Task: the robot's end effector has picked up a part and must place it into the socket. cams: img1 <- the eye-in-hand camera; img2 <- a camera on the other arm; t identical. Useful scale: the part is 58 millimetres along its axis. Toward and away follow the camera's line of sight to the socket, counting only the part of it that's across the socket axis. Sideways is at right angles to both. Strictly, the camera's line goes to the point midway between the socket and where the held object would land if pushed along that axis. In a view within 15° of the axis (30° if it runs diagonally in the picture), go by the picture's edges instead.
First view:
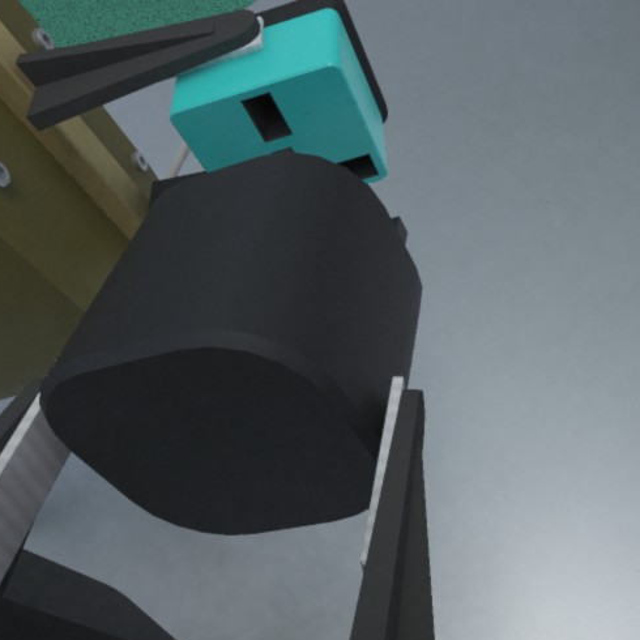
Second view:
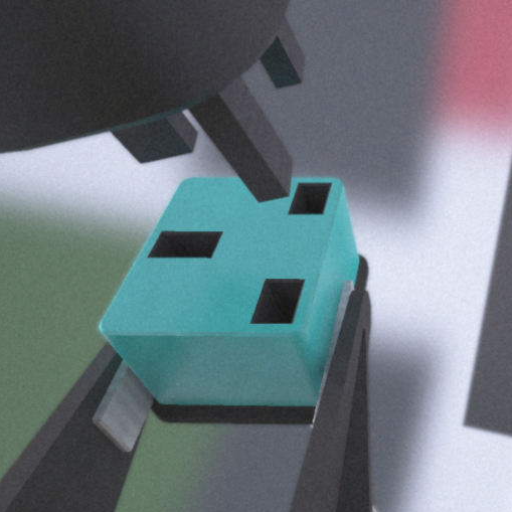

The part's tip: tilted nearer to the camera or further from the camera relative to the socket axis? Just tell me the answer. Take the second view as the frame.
further
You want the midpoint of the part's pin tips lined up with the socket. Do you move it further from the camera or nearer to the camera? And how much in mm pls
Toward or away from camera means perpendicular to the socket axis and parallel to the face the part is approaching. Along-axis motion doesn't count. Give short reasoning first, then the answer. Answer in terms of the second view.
The second view: tip at x=221, y=139, socket at x=234, y=244
The first view: tip at x=313, y=201, socket at x=285, y=148
Let g be the gap along the axis, d the offset away from the second view's camera, and s the offset to the right in the second view
s ≈ 3.9 mm
In the second view it looks 14.1 mm out along the axis: 0.76 g + 0.65 d - 0.02 s = 14.1
In the first view it looks 8.9 mm out along the axis: 0.61 g - 0.66 d + 0.44 s = 8.9
Solving: g = 15.6 mm, d = 3.6 mm
Answer: nearer, 3.6 mm
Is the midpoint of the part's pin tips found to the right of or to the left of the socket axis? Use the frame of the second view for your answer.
right
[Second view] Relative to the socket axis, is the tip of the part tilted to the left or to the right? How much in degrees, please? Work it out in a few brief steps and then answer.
Tip at x=221, y=139
10 mm back along its center line: x=177, y=80
If it were straight, that would be at x=195, y=72
The difference has a component of 19.6 px to the left
At about 8.49 px/mm, that's 19.6 / 8.49 = 2.3 mm
Its tail end leans asin(2.3 / 10) = 13° that way, so its tip points to the right
Answer: right, 13 deg
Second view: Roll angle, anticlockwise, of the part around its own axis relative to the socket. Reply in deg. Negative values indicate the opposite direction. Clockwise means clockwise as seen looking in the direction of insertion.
6
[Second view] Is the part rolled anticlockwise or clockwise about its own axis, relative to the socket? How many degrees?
anticlockwise, 6 deg
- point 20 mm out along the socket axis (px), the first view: x=283, y=219
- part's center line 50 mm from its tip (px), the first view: x=238, y=408
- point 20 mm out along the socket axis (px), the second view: x=185, y=133
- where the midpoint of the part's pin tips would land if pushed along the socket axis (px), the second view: x=253, y=222
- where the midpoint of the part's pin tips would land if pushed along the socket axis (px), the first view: x=312, y=147
